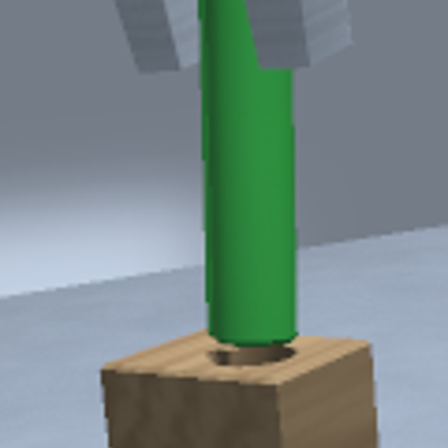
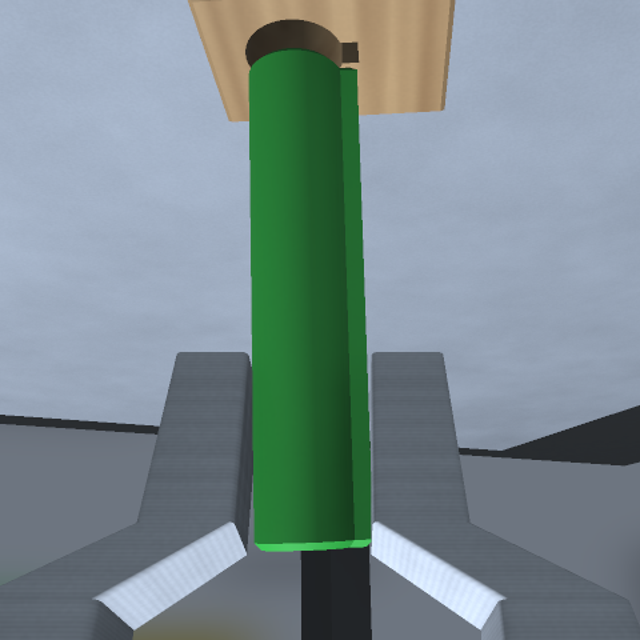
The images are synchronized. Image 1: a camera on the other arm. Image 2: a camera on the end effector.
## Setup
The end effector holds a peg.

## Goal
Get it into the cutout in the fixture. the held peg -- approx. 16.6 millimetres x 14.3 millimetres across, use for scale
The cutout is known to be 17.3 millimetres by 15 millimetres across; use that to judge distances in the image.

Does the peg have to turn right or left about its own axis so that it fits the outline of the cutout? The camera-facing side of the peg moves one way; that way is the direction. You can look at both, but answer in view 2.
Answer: left

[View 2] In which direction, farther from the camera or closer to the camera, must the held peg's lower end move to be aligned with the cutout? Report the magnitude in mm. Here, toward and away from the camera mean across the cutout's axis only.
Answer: closer, 1.0 mm

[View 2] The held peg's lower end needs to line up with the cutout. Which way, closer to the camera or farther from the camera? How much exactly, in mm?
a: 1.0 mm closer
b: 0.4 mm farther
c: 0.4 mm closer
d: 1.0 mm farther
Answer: a

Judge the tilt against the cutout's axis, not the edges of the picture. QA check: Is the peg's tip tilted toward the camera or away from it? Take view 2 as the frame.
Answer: The tip is tilted 7° toward the camera.

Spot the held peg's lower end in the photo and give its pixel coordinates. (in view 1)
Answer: x=256, y=342

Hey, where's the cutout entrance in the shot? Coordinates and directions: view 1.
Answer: x=253, y=355

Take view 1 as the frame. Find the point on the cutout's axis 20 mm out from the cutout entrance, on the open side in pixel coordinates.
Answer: x=242, y=239

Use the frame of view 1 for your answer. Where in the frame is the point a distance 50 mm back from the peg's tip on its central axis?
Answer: x=249, y=44

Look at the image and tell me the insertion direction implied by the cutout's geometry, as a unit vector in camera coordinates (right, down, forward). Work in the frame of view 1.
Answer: [0.07, 0.97, 0.22]

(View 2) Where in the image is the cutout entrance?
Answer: x=294, y=55

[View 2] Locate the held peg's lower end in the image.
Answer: x=295, y=72

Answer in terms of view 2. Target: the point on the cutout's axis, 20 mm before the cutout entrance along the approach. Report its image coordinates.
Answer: x=295, y=171

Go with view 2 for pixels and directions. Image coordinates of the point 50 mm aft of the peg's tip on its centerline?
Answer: x=302, y=392

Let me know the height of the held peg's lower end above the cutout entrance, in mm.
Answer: 2.1 mm

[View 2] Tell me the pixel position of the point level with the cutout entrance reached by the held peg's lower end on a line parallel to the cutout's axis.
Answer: x=295, y=60

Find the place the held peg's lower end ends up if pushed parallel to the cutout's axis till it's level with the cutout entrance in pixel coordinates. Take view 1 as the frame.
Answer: x=257, y=354

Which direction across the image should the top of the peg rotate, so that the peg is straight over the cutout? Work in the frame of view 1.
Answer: Left

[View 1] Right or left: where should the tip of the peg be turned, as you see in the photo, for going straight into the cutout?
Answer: right
